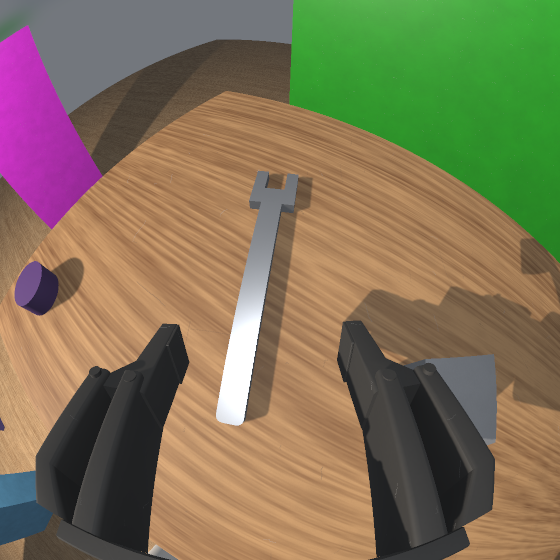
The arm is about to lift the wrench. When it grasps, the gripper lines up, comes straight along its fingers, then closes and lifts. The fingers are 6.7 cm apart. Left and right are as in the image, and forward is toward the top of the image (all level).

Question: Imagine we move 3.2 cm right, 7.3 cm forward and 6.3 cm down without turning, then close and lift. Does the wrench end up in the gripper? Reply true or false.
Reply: false

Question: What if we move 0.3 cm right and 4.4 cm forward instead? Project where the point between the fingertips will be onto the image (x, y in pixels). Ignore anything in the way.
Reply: (270, 253)

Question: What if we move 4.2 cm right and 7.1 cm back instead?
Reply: (361, 499)
